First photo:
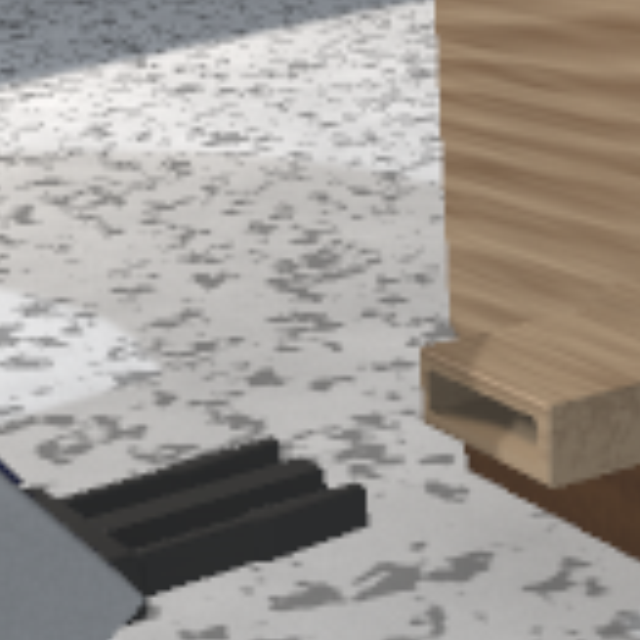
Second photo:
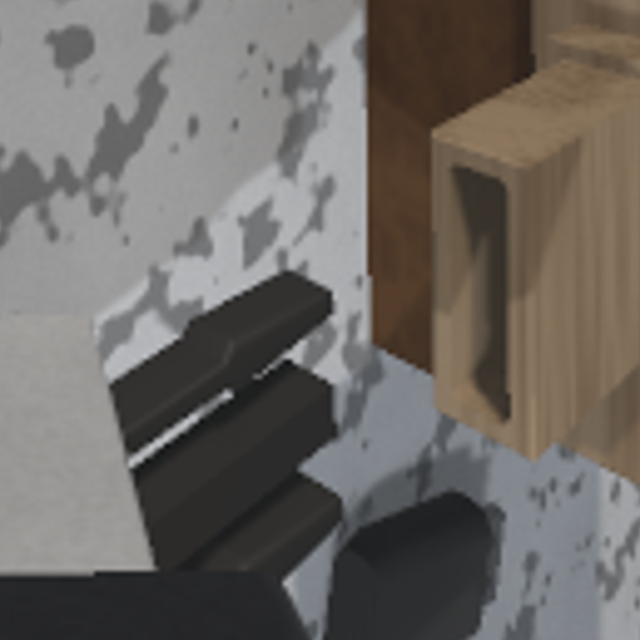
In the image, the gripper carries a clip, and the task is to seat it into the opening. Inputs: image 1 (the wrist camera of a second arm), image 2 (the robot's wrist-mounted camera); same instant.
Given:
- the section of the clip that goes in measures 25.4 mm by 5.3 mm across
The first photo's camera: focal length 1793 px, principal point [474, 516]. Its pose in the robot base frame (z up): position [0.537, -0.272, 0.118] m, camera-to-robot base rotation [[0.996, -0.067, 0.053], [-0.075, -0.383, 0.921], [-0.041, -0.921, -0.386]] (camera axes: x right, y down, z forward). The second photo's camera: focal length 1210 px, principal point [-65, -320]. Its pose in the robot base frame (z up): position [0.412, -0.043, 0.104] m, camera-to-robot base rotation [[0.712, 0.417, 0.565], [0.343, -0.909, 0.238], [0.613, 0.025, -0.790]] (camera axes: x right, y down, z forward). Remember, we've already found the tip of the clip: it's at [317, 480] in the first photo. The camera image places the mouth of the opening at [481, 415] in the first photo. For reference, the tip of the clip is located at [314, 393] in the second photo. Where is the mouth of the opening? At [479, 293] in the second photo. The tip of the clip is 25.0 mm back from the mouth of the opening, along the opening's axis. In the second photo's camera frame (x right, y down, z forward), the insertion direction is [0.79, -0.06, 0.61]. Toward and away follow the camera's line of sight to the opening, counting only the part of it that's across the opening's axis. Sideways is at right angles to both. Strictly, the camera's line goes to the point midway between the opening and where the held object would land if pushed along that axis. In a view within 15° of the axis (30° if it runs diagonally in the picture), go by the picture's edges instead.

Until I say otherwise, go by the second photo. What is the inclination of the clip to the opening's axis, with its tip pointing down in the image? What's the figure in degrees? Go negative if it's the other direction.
-1
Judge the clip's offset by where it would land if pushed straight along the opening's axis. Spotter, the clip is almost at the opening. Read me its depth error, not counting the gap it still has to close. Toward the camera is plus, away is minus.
-2.6 mm
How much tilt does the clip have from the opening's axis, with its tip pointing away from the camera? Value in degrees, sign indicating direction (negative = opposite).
-3
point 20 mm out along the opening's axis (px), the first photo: [346, 449]
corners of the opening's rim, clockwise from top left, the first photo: [427, 367], [537, 419], [539, 466], [429, 411]
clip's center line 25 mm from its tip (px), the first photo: [133, 536]
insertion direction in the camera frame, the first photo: [0.84, -0.24, 0.48]
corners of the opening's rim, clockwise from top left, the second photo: [449, 160], [508, 181], [510, 430], [451, 399]
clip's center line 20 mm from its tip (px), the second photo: [168, 504]
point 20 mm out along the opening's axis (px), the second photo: [369, 372]
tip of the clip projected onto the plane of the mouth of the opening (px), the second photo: [455, 294]
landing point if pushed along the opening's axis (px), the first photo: [486, 436]
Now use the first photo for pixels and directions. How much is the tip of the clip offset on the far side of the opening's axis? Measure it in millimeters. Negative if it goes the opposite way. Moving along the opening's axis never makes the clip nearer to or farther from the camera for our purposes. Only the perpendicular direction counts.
-0.1
